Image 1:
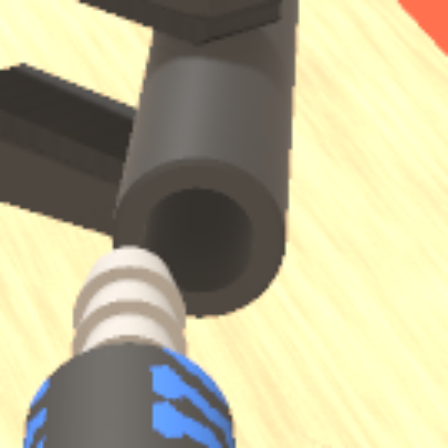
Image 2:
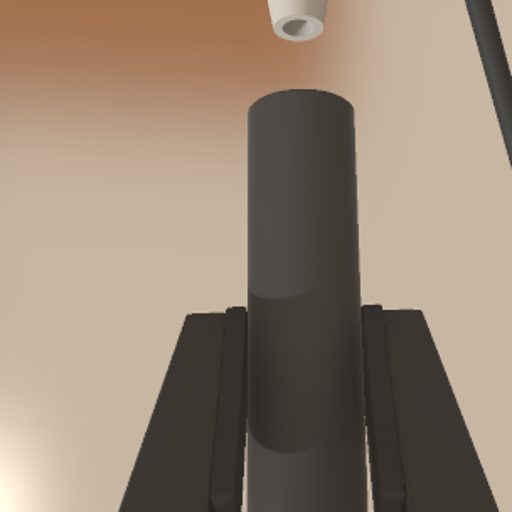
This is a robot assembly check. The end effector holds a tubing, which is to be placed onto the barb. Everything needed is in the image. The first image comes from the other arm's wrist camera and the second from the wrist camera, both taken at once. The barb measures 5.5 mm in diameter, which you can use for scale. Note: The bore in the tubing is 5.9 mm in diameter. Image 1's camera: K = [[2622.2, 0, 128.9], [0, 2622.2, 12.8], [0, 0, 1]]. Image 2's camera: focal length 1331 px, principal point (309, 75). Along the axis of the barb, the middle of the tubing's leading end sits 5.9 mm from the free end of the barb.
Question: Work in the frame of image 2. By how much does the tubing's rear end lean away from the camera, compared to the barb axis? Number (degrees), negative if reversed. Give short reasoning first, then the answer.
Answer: If it were straight, the tubing would be seen about 62° from end-on
It's seen about 66° from end-on
Its rear end leans 66 - 62 = 4° away from the camera, so its leading end points toward the camera
Final answer: 4
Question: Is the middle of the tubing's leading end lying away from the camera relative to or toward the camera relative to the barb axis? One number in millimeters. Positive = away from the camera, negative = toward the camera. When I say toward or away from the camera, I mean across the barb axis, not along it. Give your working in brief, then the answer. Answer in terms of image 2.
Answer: Image 2: leading end at (301, 109), barb at (298, 28)
Image 1: leading end at (198, 240), barb at (129, 287)
Let g be the gap along the axis, d the offset away from image 2's camera, and s the offset to the right in image 2
s ≈ 0.1 mm
In image 2 it looks 6.9 mm out along the axis: 0.85 g + 0.53 d = 6.9
In image 1 it looks 3.6 mm across the axis (right is positive): 1.0 d = 3.6
Solving: g = 5.9 mm, d = 3.6 mm
Final answer: 3.6
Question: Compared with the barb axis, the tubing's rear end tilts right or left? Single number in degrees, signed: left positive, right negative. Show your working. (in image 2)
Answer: Leading end at (301, 109)
30 mm back along its center line: (306, 472)
If it were straight, that would be at (307, 466)
The difference has a component of 0.2 px left
At about 13.37 px/mm, that's 0.2 / 13.37 = 0.0 mm
Its rear end leans asin(0.0 / 30) = 0° that way
Final answer: 0
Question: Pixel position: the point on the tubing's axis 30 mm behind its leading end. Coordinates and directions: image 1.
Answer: (223, 48)
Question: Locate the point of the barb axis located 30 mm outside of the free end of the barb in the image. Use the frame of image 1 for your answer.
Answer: (129, 78)
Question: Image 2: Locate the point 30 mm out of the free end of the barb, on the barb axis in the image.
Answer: (303, 373)
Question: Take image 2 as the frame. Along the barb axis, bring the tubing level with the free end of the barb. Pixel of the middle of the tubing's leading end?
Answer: (300, 49)
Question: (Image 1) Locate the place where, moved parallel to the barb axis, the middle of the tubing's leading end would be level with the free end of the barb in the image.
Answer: (201, 289)
